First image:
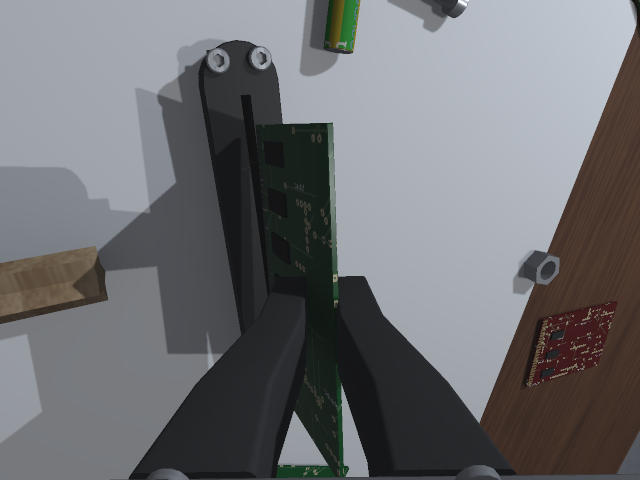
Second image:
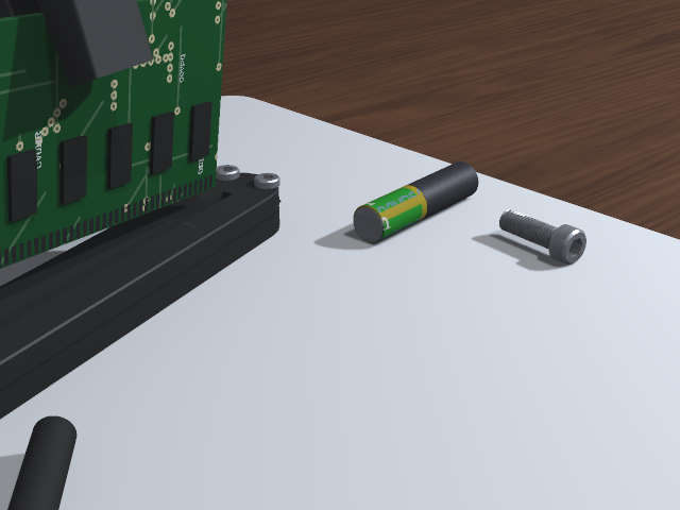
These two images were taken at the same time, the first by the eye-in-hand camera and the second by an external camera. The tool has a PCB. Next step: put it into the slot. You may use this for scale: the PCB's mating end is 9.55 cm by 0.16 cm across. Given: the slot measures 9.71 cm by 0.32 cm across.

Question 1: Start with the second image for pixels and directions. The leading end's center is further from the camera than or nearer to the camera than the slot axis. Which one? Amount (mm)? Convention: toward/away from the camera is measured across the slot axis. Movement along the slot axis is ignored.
Nearer, 5.0 mm

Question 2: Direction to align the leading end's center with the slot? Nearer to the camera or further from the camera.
Further

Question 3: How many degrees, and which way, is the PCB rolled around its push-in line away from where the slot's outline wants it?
4° clockwise.

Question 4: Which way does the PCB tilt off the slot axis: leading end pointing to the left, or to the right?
Left
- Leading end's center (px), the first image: (269, 266)
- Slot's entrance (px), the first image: (264, 237)
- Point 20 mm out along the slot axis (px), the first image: (279, 257)
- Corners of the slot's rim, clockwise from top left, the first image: (240, 98), (250, 97), (282, 344), (274, 347)
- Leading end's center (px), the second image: (76, 238)
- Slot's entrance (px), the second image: (107, 261)
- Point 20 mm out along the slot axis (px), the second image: (99, 179)
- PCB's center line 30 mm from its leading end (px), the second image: (77, 105)
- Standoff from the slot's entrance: 8.6 mm
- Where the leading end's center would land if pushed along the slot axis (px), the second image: (80, 273)
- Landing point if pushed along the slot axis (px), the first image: (263, 257)
